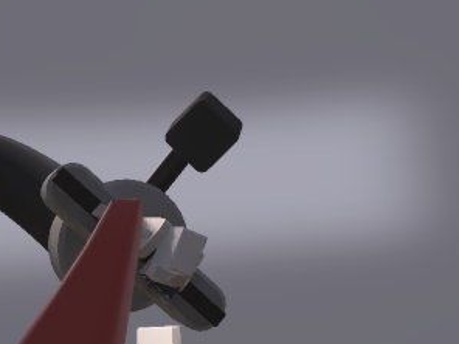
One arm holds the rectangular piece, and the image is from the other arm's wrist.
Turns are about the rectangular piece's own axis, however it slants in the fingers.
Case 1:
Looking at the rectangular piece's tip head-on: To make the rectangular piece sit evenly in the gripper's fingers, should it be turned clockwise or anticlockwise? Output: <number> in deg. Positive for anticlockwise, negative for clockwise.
-19
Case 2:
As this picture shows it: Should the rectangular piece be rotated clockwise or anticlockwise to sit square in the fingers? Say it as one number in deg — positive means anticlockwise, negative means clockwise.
-19
